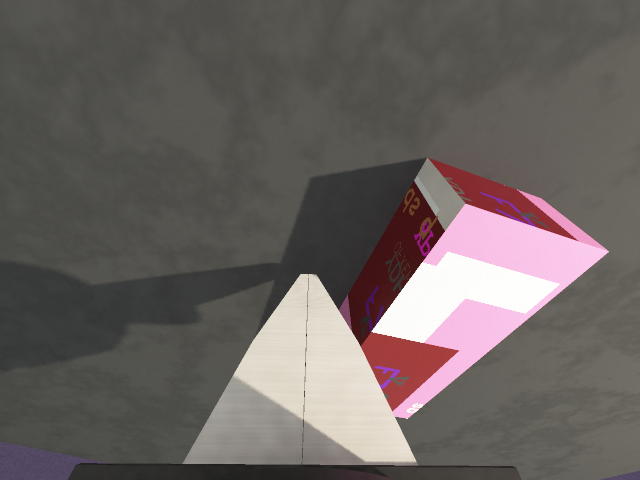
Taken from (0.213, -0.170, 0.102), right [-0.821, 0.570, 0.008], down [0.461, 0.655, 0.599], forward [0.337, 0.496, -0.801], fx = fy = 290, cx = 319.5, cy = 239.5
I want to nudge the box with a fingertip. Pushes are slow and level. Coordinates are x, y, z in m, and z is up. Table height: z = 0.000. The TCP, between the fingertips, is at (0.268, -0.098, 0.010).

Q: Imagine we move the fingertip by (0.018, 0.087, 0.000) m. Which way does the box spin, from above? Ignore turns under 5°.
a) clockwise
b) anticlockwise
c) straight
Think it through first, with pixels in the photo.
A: The push goes from (308, 279) to (369, 374).
In the photo, it goes mostly down.
The center of mass is at (415, 314). Projected to the push's height, it's at (411, 303).
The push's line passes left of the center of mass.
Pushing down, left of the center of mass, turns it counterclockwise.
Answer: b

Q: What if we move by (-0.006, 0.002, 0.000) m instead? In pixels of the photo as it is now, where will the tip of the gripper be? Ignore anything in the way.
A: (322, 276)

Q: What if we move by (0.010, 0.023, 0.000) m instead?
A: (319, 315)

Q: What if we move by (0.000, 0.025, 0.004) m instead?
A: (338, 315)
